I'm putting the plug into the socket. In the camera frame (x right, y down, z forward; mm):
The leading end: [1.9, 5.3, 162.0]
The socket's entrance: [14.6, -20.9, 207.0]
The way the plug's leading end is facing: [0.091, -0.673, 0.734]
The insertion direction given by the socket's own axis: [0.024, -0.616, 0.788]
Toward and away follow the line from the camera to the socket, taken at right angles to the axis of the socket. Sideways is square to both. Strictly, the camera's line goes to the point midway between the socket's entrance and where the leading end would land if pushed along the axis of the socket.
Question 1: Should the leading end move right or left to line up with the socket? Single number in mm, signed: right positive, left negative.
11.1
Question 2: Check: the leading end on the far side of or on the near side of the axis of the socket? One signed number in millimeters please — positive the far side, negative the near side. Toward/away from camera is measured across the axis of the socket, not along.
-7.6
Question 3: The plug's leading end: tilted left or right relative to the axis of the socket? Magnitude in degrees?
4 deg right
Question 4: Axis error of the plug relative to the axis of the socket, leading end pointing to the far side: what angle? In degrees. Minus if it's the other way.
-4
